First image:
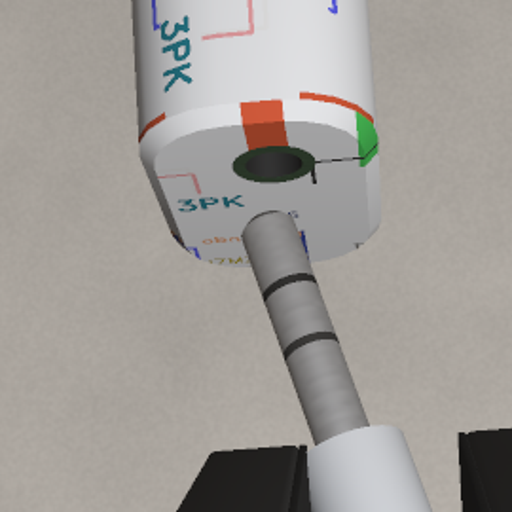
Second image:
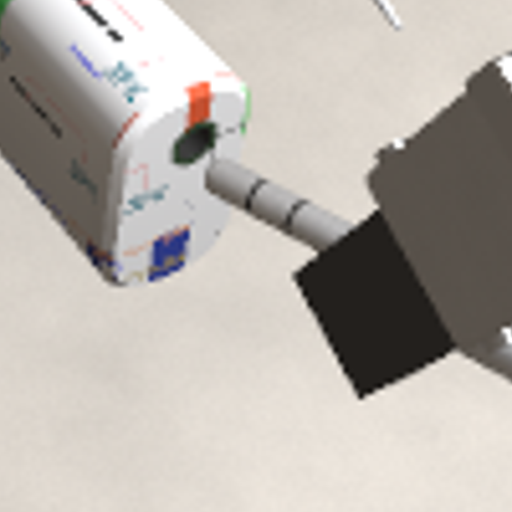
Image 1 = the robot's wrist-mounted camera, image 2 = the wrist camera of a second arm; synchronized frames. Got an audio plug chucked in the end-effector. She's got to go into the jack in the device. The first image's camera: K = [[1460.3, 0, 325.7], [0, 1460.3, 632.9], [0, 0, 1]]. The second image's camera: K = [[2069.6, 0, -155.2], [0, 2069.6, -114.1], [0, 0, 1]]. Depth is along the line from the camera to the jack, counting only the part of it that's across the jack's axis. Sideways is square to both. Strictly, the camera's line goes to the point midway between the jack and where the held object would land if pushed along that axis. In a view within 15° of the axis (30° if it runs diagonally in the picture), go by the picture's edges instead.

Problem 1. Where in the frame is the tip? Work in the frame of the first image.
(265, 222)

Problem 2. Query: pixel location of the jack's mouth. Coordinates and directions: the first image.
(273, 164)

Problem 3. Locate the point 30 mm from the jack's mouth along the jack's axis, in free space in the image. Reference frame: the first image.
(290, 419)

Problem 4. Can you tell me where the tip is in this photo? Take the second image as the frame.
(212, 172)

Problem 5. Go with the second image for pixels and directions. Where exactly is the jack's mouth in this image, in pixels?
(194, 143)

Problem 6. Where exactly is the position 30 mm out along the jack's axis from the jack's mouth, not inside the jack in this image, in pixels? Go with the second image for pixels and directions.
(309, 265)

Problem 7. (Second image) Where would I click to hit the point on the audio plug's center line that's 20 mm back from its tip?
(315, 227)

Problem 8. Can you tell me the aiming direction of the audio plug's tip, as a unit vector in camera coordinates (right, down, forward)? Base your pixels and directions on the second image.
[-0.68, -0.34, 0.65]

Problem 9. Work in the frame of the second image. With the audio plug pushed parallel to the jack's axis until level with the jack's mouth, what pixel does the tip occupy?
(187, 146)

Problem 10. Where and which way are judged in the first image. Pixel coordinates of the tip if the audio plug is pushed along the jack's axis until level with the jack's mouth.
(261, 165)

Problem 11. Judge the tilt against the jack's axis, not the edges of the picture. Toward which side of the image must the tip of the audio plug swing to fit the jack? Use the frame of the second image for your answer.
Right

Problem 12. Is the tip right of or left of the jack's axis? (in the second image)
Left

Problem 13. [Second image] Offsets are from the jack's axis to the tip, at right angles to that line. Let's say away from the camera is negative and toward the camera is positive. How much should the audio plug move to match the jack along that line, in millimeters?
-0.8 mm

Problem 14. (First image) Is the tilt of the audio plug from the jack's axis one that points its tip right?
No

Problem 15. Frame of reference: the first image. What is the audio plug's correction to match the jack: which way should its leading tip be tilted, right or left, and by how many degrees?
Right, 15 degrees

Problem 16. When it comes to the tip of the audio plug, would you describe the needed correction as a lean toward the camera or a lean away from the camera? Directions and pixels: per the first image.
Toward

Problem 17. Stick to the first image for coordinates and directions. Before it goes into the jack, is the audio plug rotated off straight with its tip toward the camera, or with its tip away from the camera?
It's rotated with its tip away from the camera.
